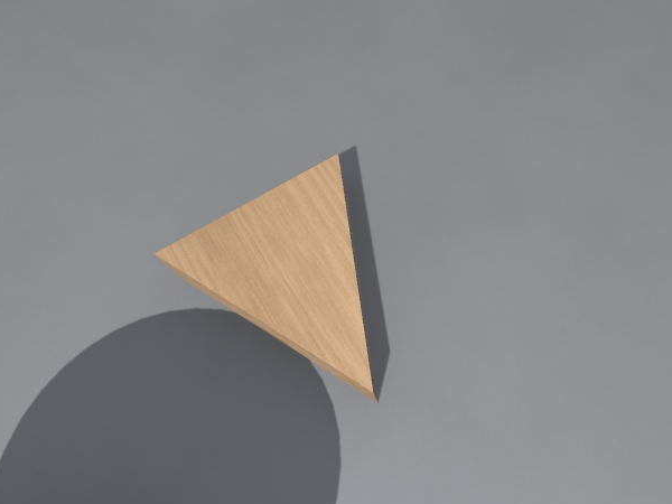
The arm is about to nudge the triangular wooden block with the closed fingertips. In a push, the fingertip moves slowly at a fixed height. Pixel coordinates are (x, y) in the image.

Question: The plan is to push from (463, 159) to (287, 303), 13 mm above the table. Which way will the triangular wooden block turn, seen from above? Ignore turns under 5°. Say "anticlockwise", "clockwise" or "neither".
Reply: clockwise
